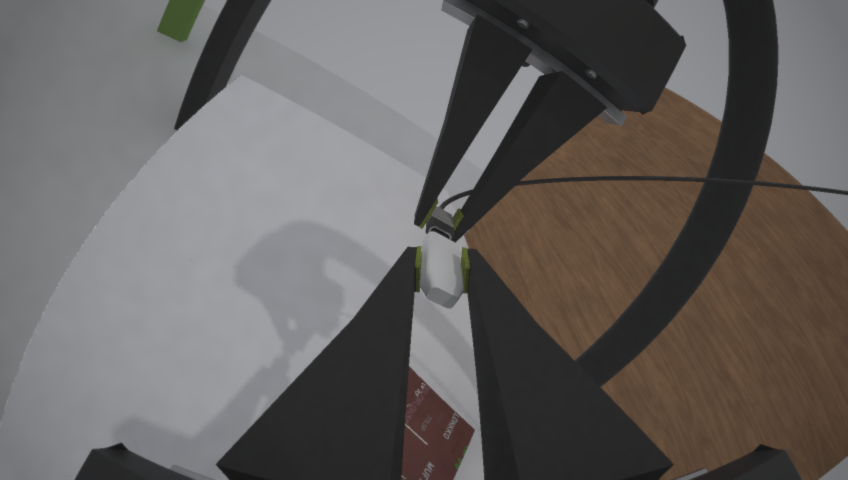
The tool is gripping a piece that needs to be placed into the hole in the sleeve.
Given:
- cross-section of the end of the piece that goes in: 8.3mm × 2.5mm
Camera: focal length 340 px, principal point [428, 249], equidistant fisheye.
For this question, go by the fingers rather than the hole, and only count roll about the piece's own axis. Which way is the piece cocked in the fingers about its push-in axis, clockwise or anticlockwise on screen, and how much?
clockwise, 28°
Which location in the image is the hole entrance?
[440, 234]
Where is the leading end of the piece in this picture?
[440, 237]
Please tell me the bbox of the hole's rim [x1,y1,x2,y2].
[430, 227, 449, 240]
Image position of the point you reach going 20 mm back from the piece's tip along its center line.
[441, 260]
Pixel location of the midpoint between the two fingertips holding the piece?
[441, 258]
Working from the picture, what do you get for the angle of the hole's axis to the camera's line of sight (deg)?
25
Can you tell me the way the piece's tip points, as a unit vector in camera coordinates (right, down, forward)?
[0.02, -0.46, 0.89]
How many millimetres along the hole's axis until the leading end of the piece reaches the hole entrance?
2.4 mm
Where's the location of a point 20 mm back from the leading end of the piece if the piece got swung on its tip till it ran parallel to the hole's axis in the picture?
[441, 260]
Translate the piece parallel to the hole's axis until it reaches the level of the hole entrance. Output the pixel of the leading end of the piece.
[440, 234]
